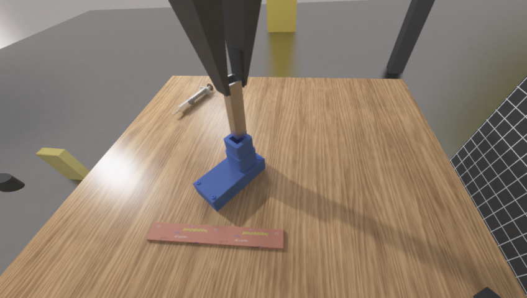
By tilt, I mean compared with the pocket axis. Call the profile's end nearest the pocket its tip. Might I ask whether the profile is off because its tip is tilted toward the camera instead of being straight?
No
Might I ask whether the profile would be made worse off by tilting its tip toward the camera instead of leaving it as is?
No
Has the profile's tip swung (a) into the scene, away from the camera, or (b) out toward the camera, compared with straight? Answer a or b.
a
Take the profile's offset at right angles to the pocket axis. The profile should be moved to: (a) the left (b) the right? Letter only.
a
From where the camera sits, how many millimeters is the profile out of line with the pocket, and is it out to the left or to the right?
2 mm, to the right
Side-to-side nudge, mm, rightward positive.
-2 mm
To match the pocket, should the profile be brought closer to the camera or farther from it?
Closer
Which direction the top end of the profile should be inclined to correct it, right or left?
It should be inclined to the left.
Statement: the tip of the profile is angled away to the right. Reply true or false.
false
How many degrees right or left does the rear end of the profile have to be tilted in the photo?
2° left.
